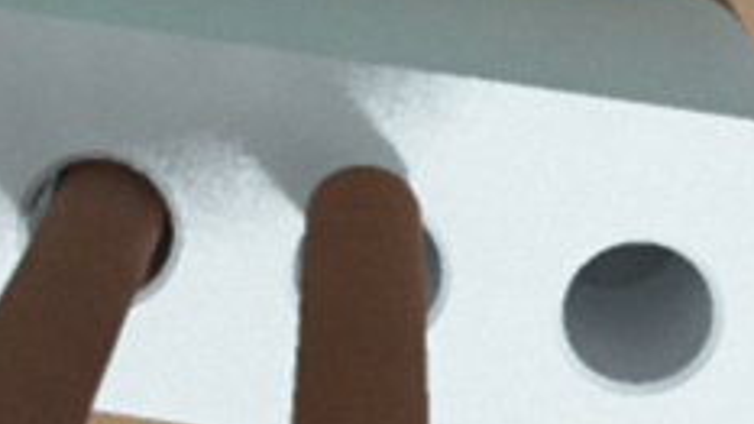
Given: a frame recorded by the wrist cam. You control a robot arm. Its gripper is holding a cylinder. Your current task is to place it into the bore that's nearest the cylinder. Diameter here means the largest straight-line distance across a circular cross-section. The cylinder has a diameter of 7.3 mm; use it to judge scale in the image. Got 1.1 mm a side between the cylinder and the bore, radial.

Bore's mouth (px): (366, 274)
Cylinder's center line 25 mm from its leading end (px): (360, 405)
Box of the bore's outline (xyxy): [291, 201, 442, 345]
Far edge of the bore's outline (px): (360, 345)
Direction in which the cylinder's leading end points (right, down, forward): [0.07, -0.38, 0.92]
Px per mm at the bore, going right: 15.8
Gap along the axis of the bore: 2.6 mm
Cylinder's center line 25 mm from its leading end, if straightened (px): (351, 344)
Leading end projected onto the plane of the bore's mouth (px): (364, 204)
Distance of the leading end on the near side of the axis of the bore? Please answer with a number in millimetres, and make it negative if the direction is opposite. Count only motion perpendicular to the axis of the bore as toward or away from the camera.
+4.6
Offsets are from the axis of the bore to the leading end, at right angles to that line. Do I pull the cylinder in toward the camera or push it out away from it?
Push it out away from the camera, 4.6 mm.
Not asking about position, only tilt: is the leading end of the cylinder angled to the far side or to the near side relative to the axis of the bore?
Near side
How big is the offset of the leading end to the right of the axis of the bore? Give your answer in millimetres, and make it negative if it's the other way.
-0.5
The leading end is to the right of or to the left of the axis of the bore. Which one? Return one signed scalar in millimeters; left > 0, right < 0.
+0.5
